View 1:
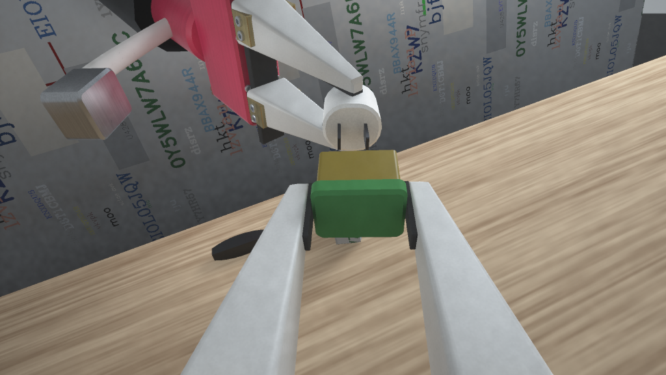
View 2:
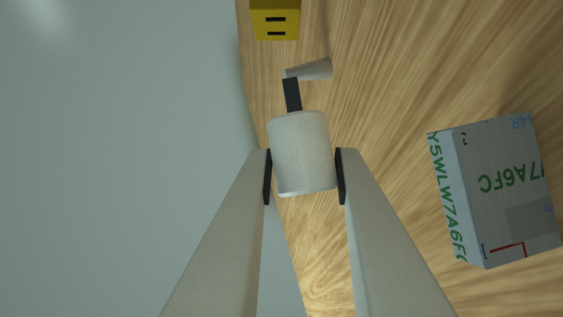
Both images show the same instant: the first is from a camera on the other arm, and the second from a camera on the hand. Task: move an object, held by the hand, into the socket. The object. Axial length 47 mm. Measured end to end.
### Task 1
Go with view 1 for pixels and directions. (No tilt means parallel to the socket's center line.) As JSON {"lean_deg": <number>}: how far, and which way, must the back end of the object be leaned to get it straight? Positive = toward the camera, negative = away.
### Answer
{"lean_deg": 9}
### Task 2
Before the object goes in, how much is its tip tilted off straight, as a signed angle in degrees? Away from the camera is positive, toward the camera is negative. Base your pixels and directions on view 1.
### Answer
-9°
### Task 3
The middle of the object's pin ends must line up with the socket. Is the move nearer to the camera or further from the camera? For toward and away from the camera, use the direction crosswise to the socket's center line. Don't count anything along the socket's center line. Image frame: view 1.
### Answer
Nearer
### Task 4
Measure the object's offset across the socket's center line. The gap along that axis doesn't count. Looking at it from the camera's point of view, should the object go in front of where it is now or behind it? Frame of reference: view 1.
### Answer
front
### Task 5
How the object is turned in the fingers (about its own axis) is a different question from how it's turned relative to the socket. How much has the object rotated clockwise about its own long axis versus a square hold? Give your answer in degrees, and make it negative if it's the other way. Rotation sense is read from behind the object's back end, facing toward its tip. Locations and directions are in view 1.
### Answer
0
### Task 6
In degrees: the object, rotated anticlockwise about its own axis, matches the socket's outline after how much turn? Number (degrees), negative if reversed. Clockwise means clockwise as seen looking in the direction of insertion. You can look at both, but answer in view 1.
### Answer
-3
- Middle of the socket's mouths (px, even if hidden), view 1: [358, 171]
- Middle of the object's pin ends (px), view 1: [353, 144]
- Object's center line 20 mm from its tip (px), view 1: [351, 125]
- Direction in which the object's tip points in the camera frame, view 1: [-0.01, 0.56, -0.83]
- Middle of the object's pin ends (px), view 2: [290, 83]
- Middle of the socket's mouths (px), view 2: [276, 26]
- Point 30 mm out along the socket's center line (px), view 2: [276, 94]
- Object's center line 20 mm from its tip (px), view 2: [297, 128]
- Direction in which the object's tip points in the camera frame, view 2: [-0.16, -0.98, 0.10]
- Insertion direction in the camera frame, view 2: [0.00, -1.00, 0.07]
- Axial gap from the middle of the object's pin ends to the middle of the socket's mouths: 25.8 mm
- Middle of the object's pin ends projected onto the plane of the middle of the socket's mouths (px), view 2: [289, 24]
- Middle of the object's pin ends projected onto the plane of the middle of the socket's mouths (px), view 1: [353, 183]
